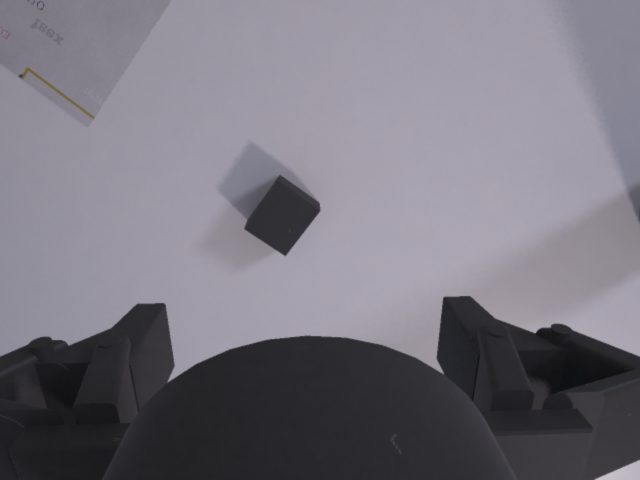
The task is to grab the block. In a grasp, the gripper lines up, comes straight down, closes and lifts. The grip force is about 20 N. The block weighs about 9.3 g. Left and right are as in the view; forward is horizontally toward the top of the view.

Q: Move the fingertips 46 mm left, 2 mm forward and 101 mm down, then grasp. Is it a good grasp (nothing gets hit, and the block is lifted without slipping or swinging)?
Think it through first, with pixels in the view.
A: Open fingertips: (135, 220) and (290, 217)
Their height above the table: 5 mm
Way in: a finger hits the block at (306, 202).
Answer: No.

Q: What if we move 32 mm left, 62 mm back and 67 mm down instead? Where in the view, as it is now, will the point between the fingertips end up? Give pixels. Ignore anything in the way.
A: (239, 369)

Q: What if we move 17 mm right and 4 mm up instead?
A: (367, 340)
